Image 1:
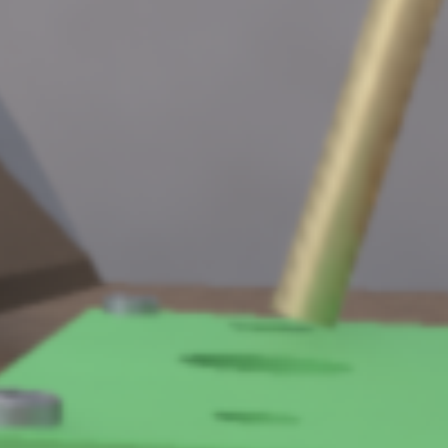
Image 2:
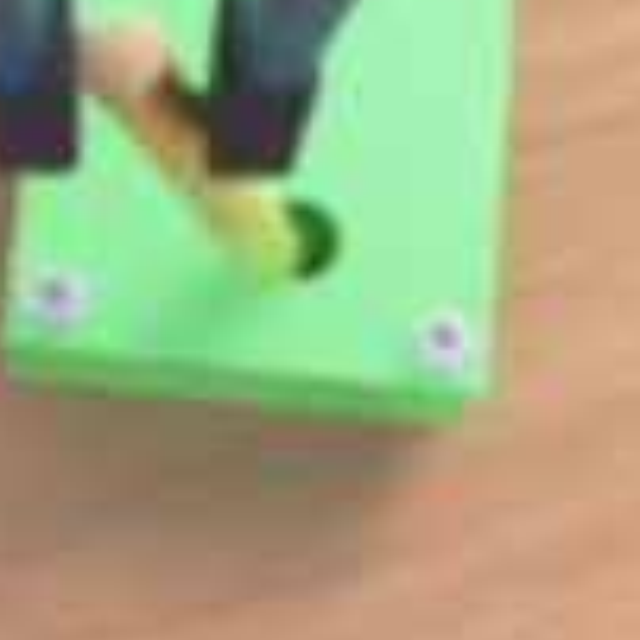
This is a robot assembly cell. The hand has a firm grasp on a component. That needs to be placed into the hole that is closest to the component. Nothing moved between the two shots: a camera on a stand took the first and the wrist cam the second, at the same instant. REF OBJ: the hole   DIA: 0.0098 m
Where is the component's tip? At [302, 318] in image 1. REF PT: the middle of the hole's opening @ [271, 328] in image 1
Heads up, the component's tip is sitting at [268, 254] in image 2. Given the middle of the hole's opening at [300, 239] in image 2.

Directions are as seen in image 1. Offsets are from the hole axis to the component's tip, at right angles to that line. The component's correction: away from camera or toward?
Toward the camera.
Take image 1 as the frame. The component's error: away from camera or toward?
Away from the camera.
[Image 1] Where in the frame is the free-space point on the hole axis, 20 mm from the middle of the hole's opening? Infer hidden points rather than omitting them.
[282, 149]
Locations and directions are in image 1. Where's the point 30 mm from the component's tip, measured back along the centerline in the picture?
[386, 62]
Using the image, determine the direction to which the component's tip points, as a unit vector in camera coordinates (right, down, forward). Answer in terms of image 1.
[-0.29, 0.94, 0.18]
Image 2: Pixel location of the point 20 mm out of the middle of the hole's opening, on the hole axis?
[317, 194]
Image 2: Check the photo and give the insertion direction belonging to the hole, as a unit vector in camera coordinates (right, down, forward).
[0.04, 0.09, 0.99]
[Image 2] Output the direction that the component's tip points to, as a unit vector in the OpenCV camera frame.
[0.29, 0.11, 0.95]
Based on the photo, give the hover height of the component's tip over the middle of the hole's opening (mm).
1.1 mm
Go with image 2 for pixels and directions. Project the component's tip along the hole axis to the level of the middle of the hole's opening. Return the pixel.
[267, 257]
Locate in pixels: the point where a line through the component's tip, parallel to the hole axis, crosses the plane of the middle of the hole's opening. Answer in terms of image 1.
[302, 328]
